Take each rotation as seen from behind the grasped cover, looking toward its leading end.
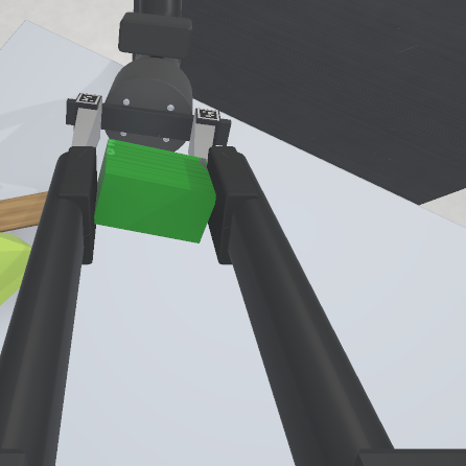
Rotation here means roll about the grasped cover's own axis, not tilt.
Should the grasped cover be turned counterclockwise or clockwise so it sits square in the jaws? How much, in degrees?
Counterclockwise, 13°
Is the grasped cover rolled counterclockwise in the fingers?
No
